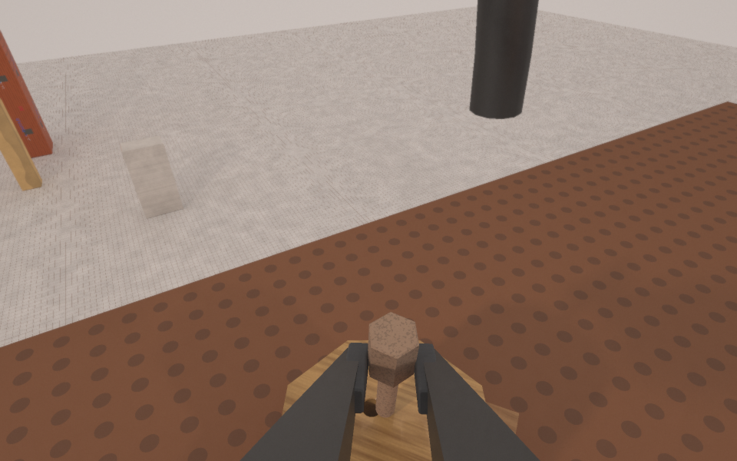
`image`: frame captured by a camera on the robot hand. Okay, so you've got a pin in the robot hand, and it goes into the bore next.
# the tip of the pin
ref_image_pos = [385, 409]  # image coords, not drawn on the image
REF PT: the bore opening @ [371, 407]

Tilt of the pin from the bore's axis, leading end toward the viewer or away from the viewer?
Away
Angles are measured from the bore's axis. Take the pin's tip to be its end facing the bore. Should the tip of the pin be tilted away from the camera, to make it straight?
No
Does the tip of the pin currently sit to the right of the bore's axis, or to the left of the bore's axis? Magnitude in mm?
Right, 5 mm
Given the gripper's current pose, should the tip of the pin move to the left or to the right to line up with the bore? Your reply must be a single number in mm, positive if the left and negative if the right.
5
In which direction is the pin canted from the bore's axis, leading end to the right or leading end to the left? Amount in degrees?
Left, 3 degrees
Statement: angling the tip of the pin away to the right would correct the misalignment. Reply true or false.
true
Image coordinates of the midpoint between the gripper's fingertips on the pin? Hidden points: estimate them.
[390, 352]
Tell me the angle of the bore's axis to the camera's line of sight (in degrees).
32 degrees
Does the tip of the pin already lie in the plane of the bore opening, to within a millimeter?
Yes
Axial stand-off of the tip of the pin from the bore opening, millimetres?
1 mm
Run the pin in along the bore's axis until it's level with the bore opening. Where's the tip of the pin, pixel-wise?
[385, 410]
